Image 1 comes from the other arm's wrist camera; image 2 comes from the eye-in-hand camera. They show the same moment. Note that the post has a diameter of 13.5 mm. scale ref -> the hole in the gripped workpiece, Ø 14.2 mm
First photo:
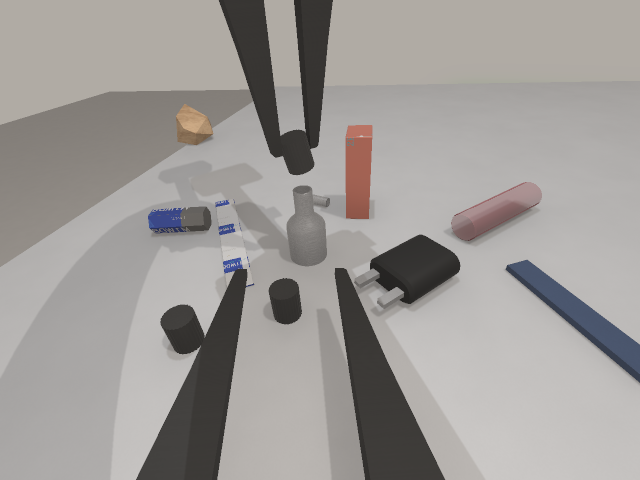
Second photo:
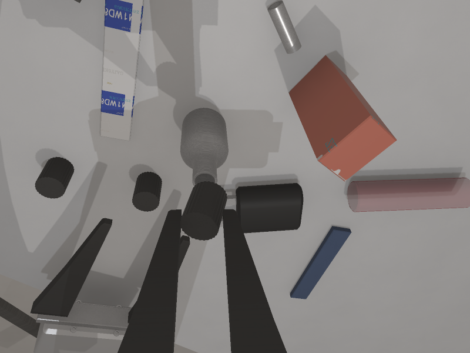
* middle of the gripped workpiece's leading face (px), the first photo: [301, 167]
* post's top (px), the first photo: [302, 189]
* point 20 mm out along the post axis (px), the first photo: [299, 161]
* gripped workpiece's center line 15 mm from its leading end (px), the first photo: [294, 147]
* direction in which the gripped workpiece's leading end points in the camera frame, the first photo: [0.24, 0.69, 0.68]
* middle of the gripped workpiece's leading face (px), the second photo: [209, 195]
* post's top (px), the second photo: [204, 181]
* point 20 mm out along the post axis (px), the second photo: [205, 206]
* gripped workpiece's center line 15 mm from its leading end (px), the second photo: [202, 216]
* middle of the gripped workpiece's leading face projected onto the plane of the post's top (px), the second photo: [209, 177]
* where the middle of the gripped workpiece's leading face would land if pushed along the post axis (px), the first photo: [303, 187]
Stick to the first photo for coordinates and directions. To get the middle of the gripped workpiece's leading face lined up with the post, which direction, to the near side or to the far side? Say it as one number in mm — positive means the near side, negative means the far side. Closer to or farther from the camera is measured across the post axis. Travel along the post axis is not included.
4
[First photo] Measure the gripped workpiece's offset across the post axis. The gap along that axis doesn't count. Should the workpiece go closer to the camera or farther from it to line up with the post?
Closer
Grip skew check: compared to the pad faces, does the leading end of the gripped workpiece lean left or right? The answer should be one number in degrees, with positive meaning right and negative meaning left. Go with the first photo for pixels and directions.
13.6
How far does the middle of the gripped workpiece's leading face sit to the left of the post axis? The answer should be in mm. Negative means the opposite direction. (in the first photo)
-1
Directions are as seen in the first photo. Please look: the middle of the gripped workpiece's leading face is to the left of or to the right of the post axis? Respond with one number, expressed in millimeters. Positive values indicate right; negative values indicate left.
1
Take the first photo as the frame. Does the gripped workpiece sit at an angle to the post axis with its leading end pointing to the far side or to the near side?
far side
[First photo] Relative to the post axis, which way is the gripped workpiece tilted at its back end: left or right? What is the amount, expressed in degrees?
11.7 degrees left
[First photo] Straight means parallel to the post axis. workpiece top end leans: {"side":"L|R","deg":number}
{"side":"L","deg":11.7}
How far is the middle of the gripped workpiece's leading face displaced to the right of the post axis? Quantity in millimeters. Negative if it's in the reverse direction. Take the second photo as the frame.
2
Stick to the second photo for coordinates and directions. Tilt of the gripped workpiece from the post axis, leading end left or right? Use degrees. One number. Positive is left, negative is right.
-13.6
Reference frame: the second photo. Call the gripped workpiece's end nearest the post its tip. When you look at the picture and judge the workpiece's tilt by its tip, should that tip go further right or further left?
The tip should go further left.
